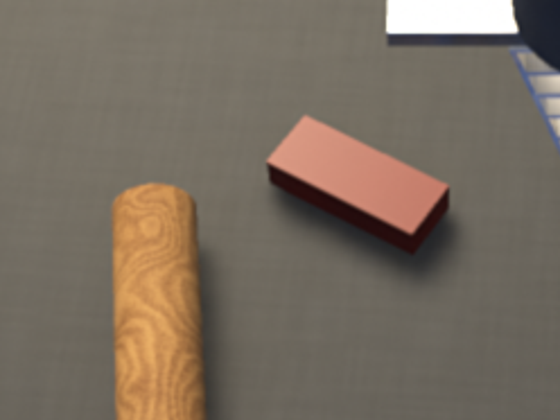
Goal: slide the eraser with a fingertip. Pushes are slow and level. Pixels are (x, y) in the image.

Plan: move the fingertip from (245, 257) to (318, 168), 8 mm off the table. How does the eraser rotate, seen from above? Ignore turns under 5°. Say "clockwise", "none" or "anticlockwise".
clockwise
